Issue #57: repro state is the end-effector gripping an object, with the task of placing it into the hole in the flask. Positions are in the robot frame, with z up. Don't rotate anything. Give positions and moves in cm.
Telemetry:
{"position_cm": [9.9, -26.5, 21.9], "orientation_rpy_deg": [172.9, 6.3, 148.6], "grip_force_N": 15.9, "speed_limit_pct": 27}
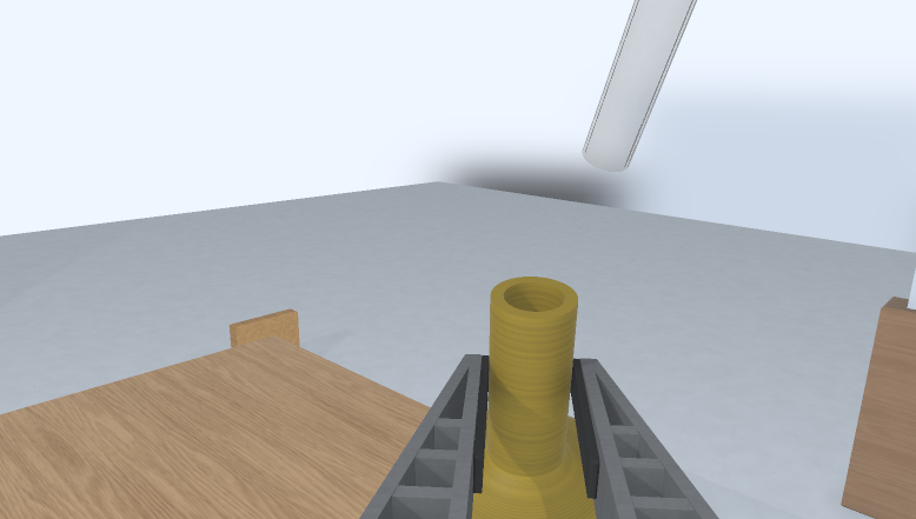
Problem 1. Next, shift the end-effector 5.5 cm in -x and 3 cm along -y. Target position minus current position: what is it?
[-5.5, -3.0, 0.0]

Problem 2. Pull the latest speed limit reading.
27%
